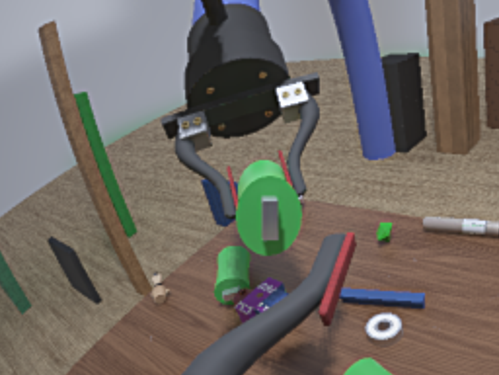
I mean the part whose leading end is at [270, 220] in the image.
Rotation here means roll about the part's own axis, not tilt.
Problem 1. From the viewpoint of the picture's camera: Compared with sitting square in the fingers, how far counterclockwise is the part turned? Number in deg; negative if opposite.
-17
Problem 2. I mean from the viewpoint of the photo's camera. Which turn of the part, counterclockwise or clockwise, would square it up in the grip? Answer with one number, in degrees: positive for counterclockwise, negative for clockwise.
17
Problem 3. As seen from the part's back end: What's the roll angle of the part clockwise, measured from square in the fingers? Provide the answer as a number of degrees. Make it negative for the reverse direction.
-17
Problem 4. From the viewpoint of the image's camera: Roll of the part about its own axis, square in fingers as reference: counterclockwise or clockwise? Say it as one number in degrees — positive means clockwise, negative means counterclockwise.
17
